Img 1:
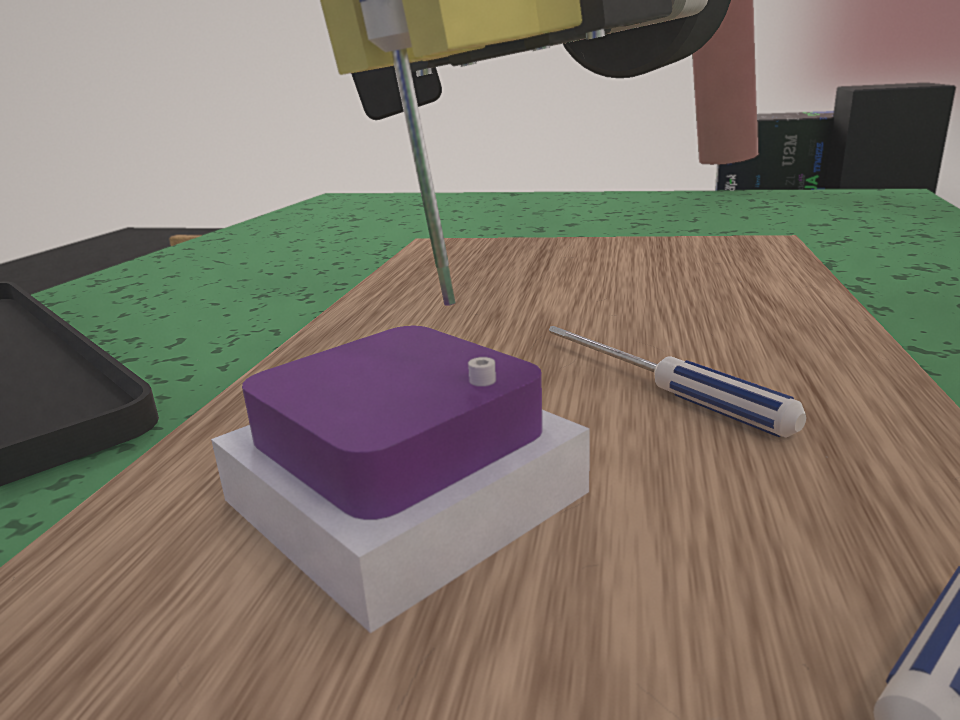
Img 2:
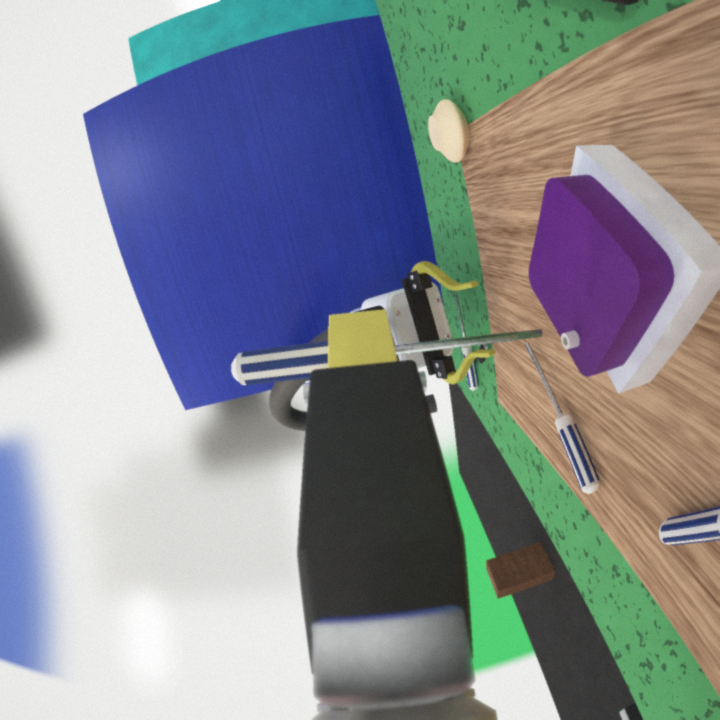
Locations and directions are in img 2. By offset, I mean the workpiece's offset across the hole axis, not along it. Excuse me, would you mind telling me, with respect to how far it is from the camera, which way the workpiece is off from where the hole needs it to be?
Too near the camera
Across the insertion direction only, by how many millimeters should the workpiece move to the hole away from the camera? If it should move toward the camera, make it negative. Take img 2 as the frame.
+8 mm
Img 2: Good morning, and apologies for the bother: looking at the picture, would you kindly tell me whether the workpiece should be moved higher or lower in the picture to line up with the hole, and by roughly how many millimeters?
Lower, by 6 mm
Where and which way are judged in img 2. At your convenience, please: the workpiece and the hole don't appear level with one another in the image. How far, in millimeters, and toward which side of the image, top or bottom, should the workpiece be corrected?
Toward the bottom, 6 mm
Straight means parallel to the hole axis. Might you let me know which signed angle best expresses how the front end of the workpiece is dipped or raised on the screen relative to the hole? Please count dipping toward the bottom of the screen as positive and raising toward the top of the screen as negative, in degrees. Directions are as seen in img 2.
+7°
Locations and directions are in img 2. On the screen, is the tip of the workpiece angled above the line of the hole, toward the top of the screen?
No
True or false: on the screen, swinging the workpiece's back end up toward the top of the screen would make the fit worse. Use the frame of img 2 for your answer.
True
